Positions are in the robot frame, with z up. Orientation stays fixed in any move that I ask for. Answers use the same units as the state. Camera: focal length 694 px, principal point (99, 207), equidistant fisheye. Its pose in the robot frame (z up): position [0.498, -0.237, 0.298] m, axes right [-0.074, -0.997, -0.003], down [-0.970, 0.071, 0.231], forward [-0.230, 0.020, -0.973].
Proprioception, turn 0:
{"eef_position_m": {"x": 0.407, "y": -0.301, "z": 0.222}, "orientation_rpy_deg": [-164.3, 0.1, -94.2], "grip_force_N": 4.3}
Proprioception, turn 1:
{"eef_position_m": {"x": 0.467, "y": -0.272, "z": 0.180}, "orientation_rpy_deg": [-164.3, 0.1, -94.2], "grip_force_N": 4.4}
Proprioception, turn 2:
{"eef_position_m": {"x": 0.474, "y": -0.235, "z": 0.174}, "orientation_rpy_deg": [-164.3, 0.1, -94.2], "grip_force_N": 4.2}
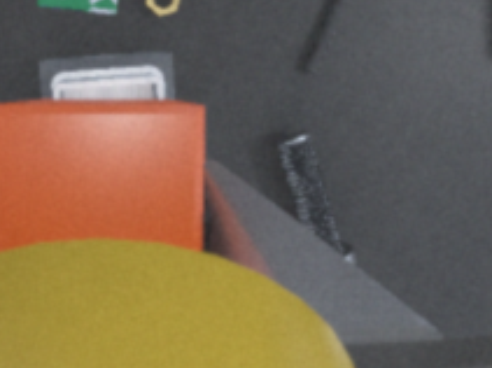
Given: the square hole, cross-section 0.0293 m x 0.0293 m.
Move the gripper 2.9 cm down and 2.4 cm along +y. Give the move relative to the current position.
{"x": 0.000, "y": 0.024, "z": -0.029}
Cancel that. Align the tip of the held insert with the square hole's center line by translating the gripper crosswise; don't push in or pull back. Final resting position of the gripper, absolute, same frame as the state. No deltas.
{"x": 0.474, "y": -0.237, "z": 0.174}
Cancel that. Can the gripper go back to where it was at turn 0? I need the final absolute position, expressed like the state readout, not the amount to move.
{"x": 0.407, "y": -0.301, "z": 0.222}
